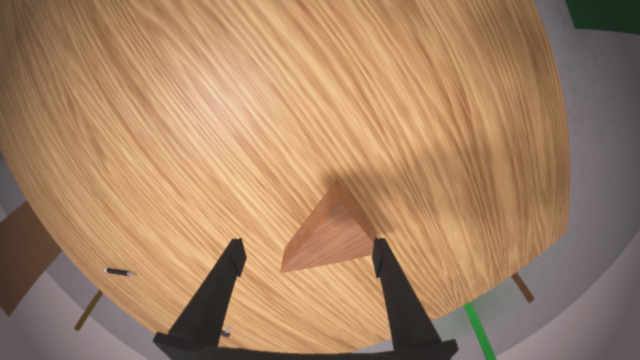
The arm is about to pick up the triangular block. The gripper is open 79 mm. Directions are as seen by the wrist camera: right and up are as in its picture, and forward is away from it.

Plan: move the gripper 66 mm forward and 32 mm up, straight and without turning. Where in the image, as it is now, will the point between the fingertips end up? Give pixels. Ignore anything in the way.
(311, 191)

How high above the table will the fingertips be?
23 mm

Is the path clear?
Yes
